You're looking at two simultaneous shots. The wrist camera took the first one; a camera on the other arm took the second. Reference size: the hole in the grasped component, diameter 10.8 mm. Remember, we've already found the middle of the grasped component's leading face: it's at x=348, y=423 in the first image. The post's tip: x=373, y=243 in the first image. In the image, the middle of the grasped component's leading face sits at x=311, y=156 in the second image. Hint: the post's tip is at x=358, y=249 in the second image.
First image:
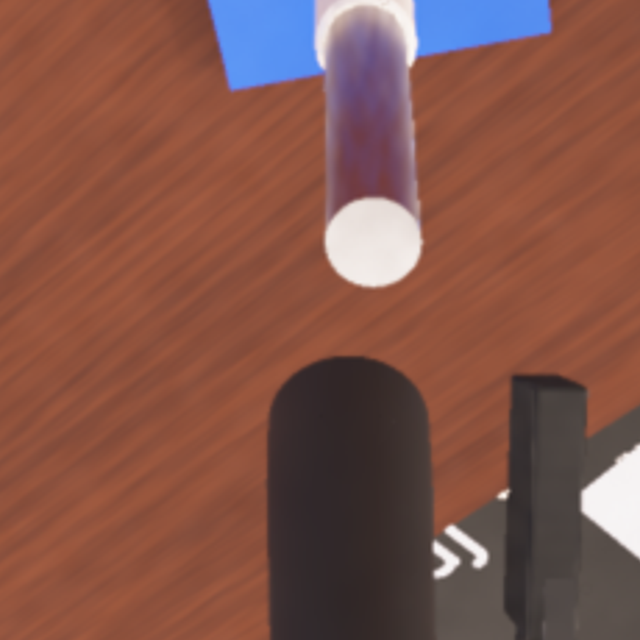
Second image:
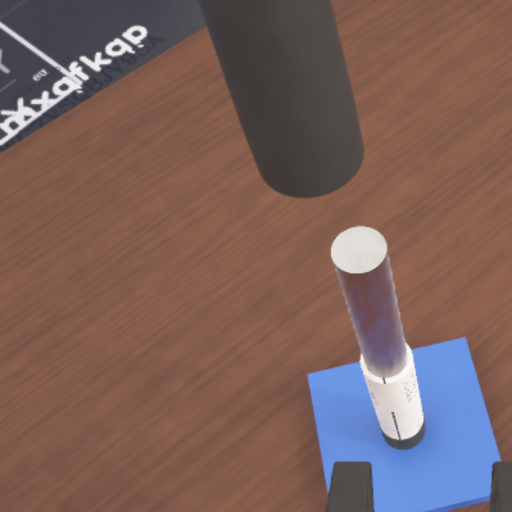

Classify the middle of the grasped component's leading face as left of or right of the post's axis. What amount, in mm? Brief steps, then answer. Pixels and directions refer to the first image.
Leading end at x=348, y=423, post at x=373, y=243
Gap along the axis ≈ 28.1 mm
Pushed straight on, it lands at x=345, y=264
Its miss has a component of 28.5 px left
Scale that way ≈ 9.46 px/mm
Offset = 28.5 / 9.46 = 3.0 mm
Answer: Left, 3.0 mm
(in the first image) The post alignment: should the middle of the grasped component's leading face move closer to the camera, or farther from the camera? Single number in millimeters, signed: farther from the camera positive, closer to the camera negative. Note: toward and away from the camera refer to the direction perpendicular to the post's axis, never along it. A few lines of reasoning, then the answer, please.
The first image: leading end at x=348, y=423, post at x=373, y=243
The second image: leading end at x=311, y=156, post at x=358, y=249
Let g be the gap along the axis, d the offset away from the first image's camera, and s the offset to the right in the first image
s ≈ -3.0 mm
In the first image it looks 16.2 mm out along the axis: 0.5 g + 0.86 d + 0.01 s = 16.2
In the second image it looks 14.6 mm out along the axis: 0.57 g - 0.81 d - 0.14 s = 14.6
Solving: g = 28.3 mm, d = 2.4 mm
Answer: -2.4
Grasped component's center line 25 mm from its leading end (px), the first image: x=352, y=596
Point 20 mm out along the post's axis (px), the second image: x=340, y=177
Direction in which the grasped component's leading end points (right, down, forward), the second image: [0.06, 0.46, 0.89]
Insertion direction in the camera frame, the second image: [0.06, 0.46, 0.89]
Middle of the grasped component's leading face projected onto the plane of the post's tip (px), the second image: x=342, y=262
